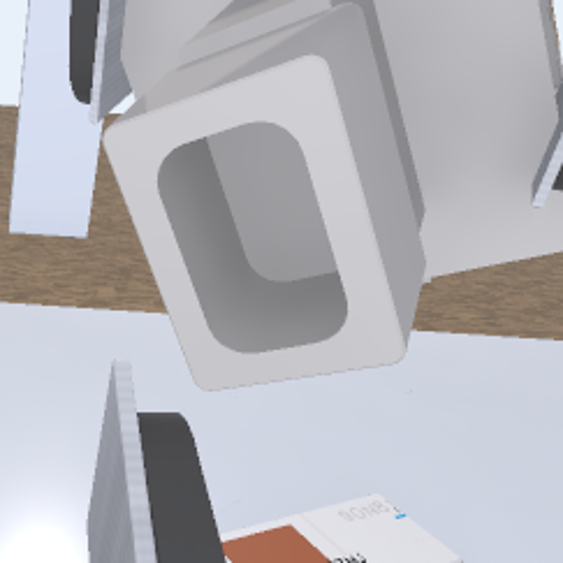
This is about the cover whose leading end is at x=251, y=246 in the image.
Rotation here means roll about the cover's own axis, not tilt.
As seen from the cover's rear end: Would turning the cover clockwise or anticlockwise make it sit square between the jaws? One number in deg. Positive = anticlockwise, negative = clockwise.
28.7
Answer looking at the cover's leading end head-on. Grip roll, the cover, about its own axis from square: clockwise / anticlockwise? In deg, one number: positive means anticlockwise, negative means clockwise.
28.7
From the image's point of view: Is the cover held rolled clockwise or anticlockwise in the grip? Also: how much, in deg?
28.7° anticlockwise
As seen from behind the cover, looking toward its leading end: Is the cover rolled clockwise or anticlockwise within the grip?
clockwise
